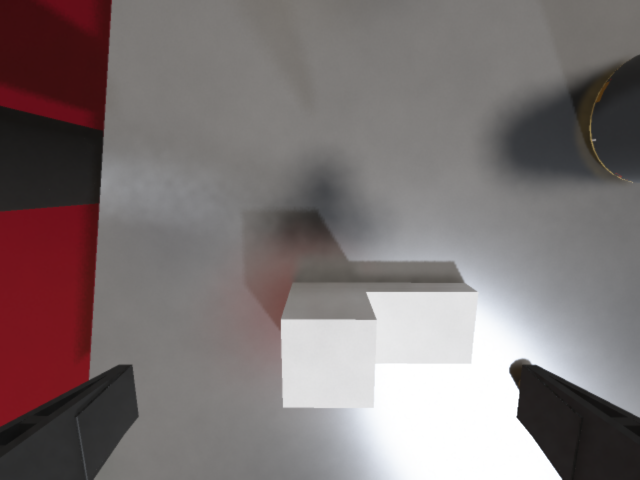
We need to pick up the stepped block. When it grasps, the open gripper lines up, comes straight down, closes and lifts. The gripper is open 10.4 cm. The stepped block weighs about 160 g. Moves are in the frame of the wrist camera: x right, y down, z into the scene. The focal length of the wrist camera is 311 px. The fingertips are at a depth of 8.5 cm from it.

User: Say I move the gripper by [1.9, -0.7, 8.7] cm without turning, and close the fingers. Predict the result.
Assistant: It's held firmly, and lifts cleanly.

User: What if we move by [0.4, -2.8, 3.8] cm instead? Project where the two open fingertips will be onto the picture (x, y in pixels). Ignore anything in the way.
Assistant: [202, 274] and [467, 273]

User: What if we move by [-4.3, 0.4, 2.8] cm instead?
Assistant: [61, 365] and [348, 366]

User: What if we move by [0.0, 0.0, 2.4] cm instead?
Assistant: [176, 357] and [474, 357]

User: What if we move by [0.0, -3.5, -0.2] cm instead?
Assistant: [132, 264] and [522, 263]

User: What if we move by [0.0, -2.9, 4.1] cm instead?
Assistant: [195, 269] and [453, 268]

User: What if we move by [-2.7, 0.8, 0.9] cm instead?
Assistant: [65, 402] and [408, 403]
